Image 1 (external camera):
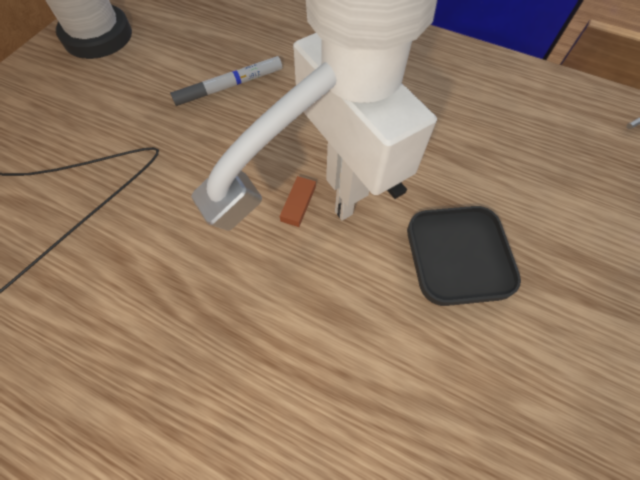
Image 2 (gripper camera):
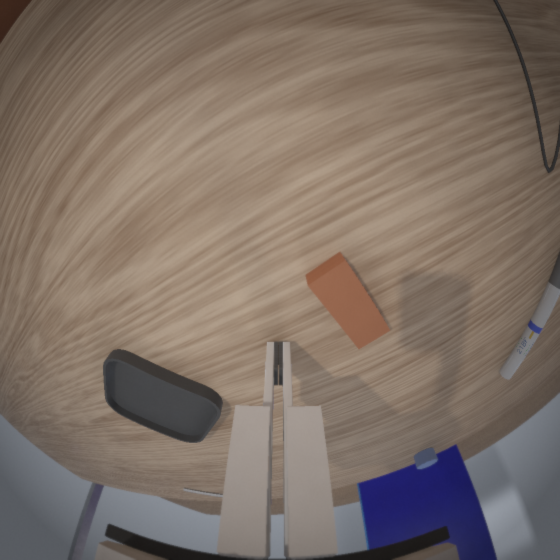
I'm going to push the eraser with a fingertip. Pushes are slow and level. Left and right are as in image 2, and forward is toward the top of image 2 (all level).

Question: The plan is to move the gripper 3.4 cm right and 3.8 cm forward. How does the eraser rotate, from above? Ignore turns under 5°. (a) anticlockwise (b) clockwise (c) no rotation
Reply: b
